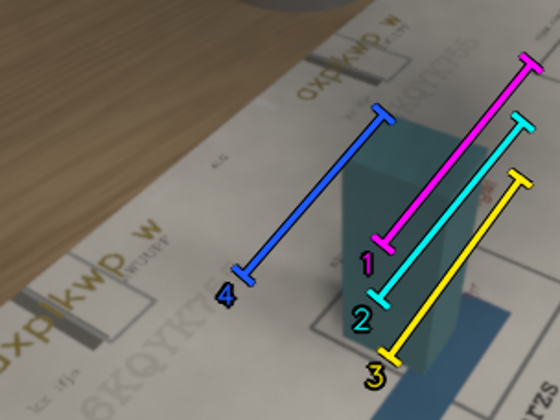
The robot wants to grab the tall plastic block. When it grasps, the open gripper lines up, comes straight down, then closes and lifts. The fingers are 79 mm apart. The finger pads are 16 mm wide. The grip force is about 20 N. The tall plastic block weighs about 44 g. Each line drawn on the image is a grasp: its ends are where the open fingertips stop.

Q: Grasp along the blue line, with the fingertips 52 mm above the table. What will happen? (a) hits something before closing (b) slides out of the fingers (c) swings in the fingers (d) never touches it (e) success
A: d
